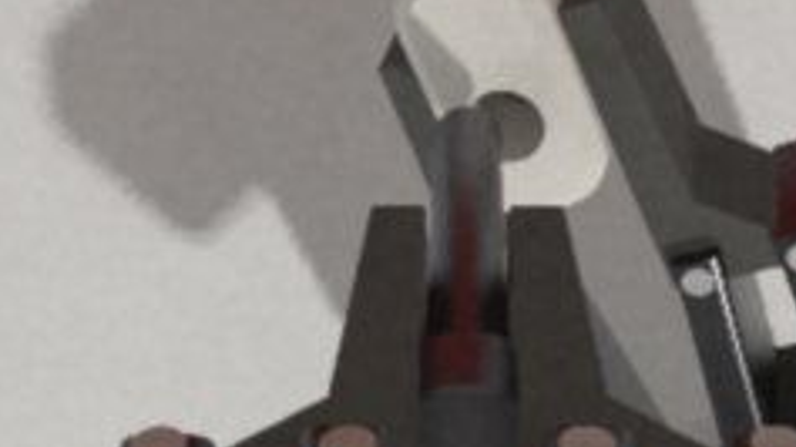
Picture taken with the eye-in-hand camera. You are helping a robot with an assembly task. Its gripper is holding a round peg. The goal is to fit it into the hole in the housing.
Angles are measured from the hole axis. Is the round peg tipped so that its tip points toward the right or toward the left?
Its tip points toward the left.
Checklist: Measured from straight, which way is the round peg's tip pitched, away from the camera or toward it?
The tip is pitched 5° away from the camera.
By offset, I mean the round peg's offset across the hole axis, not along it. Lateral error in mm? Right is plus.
-4 mm
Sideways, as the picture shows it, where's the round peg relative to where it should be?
Too far left
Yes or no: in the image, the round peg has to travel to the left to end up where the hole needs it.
No
